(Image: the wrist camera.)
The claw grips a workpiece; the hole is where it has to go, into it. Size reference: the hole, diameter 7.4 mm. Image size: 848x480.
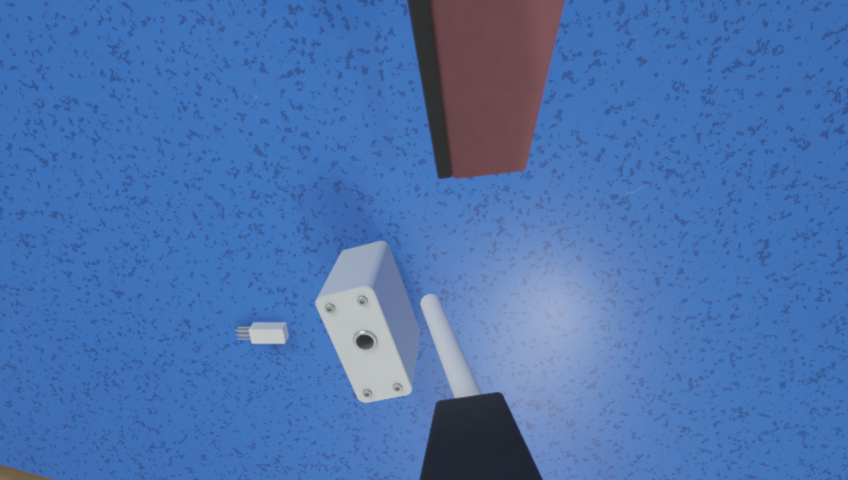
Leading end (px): (430, 302)
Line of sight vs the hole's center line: 38°
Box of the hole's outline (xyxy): [355, 334, 374, 349]
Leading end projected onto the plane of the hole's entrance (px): (431, 293)
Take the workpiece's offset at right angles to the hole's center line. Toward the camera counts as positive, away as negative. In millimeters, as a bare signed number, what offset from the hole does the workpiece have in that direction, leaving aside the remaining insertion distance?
28
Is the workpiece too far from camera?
No
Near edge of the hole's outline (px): (366, 334)
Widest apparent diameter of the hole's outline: 19 px
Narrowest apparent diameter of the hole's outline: 15 px
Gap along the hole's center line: 0.7 cm
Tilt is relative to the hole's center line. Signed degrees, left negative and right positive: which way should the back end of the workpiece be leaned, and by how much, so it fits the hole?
-13°
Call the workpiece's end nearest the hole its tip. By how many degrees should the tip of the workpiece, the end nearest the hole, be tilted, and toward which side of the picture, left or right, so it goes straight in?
13° to the right
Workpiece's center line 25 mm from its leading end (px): (445, 339)
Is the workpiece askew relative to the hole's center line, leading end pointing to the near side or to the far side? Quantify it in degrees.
Far side, 7°
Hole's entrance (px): (364, 342)
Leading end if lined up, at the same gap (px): (361, 353)
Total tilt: 15°
